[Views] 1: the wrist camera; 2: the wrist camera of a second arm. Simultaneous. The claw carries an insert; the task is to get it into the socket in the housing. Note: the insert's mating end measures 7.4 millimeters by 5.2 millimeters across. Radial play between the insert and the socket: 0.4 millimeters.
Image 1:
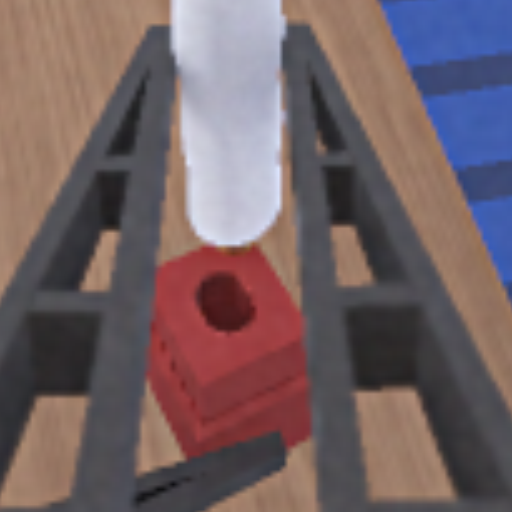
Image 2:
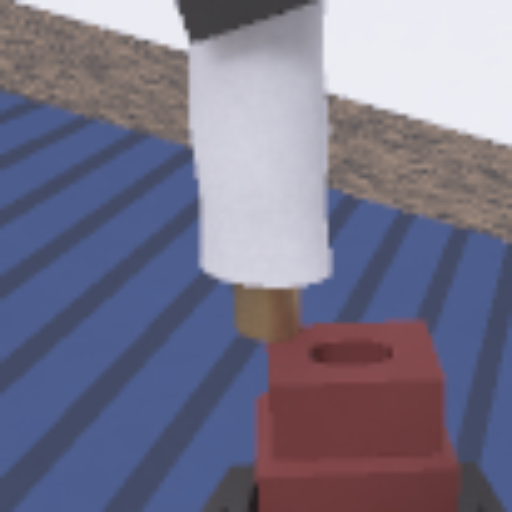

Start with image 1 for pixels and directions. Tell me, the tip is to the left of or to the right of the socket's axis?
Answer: Right

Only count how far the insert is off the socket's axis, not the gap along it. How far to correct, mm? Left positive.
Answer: 2 mm

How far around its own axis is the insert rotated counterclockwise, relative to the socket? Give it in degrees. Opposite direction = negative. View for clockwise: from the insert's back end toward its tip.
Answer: -41.6

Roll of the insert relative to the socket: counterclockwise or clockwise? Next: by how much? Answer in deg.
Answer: Clockwise, 41.6°

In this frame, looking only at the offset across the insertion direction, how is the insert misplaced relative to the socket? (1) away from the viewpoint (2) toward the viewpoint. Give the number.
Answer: 1

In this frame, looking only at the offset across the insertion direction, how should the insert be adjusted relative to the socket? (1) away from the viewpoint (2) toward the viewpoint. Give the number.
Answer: 2

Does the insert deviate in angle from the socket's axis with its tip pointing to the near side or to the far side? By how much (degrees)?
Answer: 0.0°

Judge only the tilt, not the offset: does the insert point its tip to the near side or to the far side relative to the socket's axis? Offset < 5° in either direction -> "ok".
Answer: ok

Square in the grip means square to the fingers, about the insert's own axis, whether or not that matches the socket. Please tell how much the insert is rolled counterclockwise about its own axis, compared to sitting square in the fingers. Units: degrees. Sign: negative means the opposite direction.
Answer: -14.8
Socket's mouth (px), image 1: [224, 301]
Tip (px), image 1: [236, 231]
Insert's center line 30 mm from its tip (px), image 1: [229, 62]
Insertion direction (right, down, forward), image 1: [0.02, 0.73, 0.68]
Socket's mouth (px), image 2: [351, 351]
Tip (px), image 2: [268, 330]
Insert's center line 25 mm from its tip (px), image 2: [256, 75]
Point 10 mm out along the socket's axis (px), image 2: [350, 253]
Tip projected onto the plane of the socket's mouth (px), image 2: [268, 331]
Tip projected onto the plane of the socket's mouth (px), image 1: [236, 232]
